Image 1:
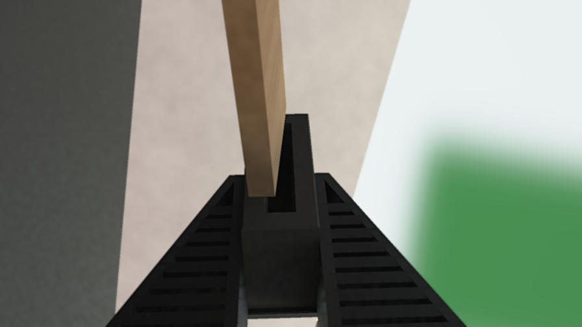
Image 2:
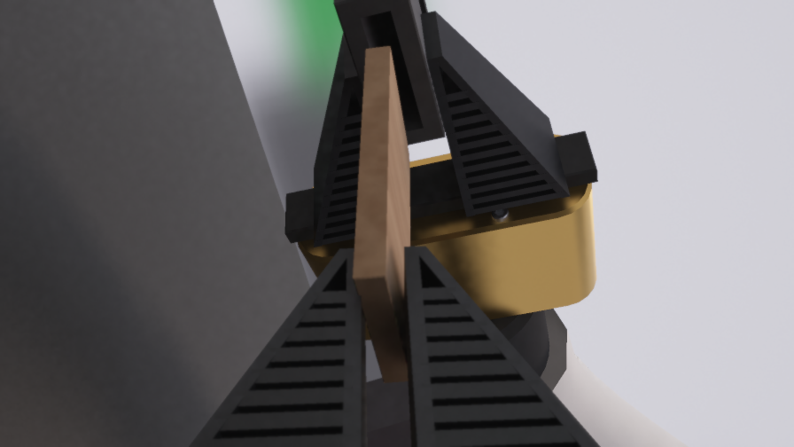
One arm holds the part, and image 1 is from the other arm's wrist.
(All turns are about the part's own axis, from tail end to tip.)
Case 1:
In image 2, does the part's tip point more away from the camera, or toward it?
Away
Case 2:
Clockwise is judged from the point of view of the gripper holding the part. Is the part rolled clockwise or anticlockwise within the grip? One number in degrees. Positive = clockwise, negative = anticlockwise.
-8
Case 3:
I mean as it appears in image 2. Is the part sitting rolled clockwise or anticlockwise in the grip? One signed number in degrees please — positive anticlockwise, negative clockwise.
8
